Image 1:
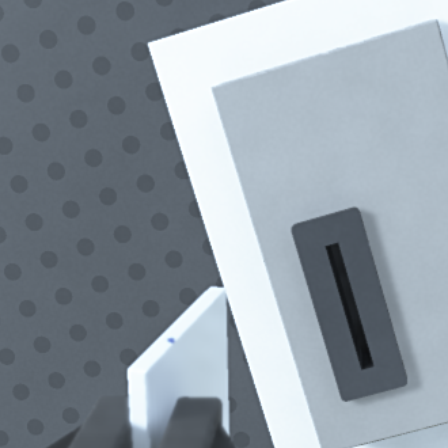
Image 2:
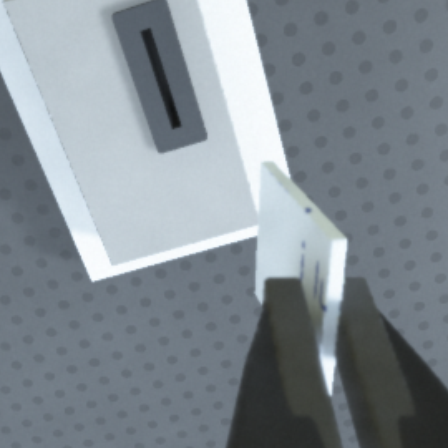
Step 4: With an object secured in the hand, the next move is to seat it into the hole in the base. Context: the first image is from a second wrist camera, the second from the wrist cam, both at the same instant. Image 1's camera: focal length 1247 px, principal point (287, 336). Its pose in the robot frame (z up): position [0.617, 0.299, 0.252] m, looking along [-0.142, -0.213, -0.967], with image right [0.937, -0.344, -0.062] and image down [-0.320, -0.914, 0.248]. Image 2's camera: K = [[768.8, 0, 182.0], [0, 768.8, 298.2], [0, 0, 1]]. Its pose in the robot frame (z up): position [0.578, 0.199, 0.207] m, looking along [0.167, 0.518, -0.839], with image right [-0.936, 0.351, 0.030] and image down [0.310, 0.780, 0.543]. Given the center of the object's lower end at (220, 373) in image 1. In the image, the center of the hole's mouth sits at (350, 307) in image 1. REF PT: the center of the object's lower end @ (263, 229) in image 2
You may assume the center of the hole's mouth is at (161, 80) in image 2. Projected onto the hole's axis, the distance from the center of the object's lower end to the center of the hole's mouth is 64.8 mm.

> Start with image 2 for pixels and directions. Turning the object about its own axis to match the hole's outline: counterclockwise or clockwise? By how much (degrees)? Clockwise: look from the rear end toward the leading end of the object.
Counterclockwise, 17 degrees
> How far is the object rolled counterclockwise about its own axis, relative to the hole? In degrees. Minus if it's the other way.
-17
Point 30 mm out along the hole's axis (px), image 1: (347, 348)
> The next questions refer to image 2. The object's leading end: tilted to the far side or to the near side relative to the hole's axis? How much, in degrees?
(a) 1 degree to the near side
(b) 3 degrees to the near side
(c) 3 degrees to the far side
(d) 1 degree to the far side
c
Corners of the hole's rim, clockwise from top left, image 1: (325, 246), (338, 242), (374, 366), (361, 370)
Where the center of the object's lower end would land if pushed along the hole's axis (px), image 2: (231, 102)
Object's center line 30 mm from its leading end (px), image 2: (326, 315)
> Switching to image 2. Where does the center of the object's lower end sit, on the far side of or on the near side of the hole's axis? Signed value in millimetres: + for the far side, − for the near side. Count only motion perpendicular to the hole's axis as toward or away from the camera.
8.0
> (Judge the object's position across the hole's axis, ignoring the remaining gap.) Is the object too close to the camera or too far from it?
Too far
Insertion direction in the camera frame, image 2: [-0.03, -0.54, 0.84]
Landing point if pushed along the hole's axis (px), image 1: (260, 275)
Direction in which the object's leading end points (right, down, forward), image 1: [0.22, -0.32, 0.92]
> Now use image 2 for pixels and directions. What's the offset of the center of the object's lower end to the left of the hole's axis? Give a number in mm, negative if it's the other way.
-15.5
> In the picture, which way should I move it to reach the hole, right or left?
left
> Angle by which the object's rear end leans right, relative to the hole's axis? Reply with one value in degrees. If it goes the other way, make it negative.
10
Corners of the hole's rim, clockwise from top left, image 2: (140, 31), (150, 27), (182, 126), (172, 129)
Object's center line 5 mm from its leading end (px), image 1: (210, 386)
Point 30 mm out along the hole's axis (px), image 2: (162, 125)
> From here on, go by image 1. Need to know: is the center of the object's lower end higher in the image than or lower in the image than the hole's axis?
Higher
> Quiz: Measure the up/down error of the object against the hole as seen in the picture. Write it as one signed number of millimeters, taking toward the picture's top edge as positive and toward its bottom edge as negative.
+5.6 mm
